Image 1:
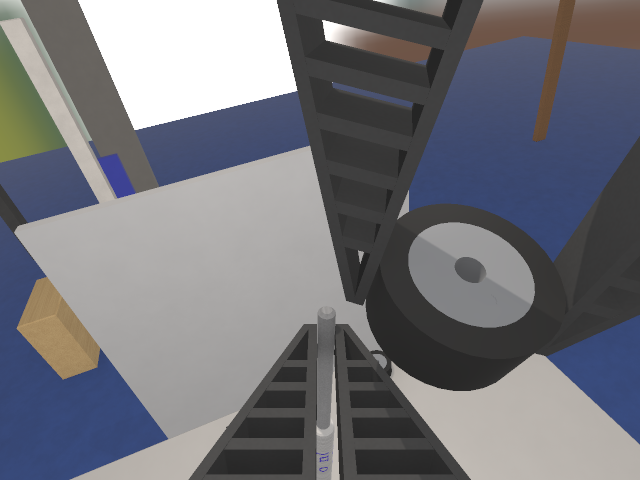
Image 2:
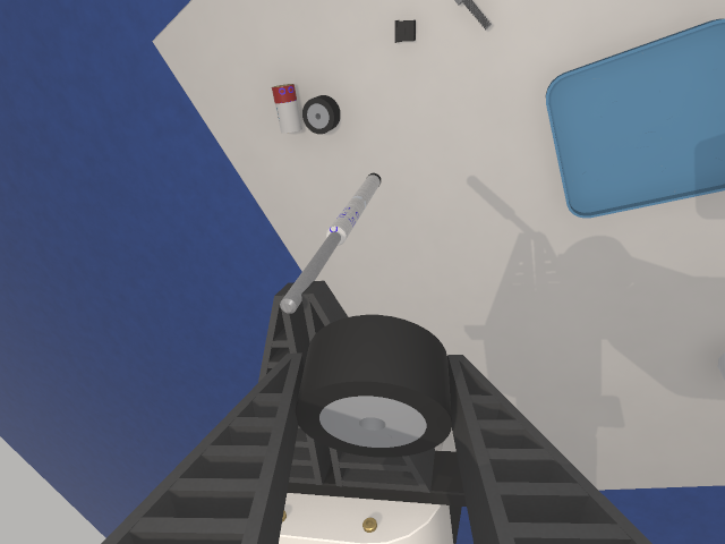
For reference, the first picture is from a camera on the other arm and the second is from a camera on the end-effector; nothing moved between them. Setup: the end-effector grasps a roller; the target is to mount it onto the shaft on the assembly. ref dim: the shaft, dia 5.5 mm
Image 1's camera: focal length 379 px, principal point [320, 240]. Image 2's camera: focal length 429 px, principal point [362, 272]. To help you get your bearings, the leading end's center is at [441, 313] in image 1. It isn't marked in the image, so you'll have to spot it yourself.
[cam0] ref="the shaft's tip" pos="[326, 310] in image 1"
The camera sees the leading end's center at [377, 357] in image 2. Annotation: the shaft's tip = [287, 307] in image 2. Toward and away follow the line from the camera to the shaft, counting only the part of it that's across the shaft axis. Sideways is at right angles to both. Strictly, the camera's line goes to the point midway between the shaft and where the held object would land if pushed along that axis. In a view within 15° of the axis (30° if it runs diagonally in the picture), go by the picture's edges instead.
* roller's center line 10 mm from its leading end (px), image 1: [454, 293]
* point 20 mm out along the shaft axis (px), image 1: [328, 255]
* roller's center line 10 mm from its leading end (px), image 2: [374, 388]
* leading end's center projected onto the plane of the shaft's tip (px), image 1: [433, 341]
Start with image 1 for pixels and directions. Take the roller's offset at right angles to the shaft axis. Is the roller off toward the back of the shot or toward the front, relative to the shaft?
Toward the front
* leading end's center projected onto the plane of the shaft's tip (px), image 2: [383, 336]
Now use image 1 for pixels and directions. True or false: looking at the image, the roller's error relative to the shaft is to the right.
True
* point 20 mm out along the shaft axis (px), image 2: [261, 345]
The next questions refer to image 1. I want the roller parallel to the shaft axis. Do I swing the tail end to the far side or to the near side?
far side
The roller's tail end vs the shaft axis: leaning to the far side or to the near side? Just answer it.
near side
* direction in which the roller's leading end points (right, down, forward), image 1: [-0.06, 0.62, 0.78]
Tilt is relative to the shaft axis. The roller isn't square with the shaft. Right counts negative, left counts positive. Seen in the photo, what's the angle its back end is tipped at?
-7°
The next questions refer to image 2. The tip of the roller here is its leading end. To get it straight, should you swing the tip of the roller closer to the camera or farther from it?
farther
